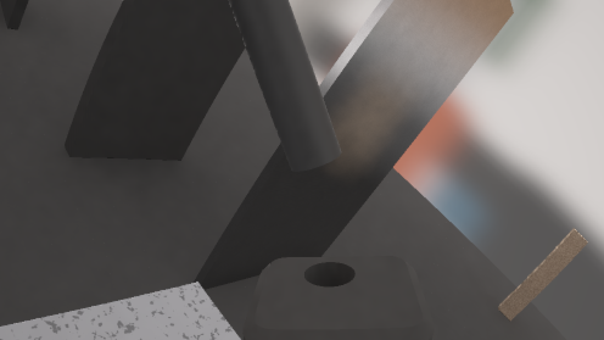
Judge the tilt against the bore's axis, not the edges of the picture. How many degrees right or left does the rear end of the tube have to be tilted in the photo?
17° right.
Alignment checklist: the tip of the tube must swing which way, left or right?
left
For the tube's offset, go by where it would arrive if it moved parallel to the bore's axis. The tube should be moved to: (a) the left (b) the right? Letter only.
b
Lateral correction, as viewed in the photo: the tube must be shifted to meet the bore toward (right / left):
Right
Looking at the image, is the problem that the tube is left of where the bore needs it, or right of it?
It's left of it.
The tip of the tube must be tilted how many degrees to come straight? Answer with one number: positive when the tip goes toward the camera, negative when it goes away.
+2°
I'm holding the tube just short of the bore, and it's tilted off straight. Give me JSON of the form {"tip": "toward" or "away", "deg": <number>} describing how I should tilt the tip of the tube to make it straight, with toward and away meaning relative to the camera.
{"tip": "toward", "deg": 2}
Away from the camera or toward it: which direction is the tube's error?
Toward the camera.
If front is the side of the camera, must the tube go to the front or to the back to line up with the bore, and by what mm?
To the back, 4 mm.
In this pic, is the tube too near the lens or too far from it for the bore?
Too near
